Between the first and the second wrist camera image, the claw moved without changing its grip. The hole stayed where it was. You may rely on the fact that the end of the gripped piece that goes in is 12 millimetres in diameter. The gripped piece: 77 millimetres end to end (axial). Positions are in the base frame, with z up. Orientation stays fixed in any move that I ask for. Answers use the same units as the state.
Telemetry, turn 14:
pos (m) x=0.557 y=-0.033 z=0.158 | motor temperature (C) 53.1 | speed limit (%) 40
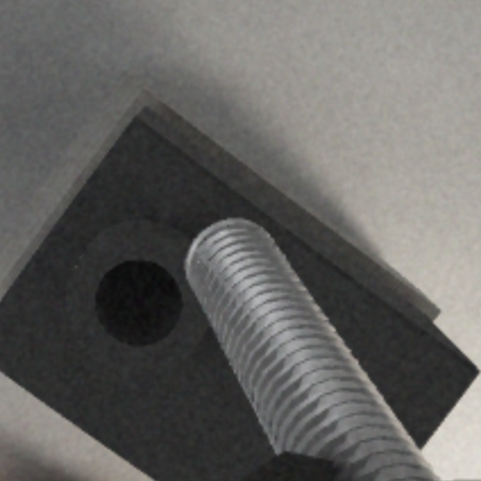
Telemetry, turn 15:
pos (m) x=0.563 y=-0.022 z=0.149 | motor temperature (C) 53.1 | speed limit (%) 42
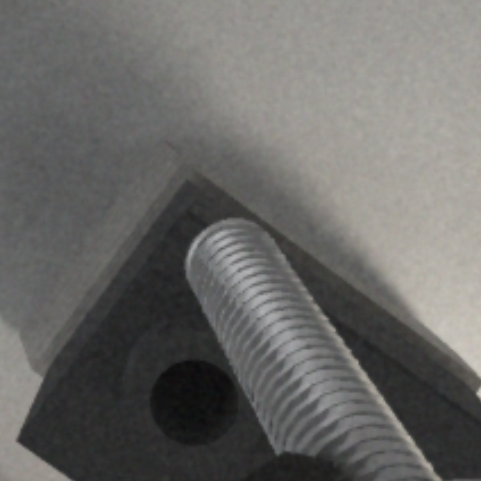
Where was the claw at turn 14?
x=0.557 y=-0.033 z=0.158
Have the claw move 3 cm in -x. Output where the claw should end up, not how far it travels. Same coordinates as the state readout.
x=0.533 y=-0.022 z=0.149
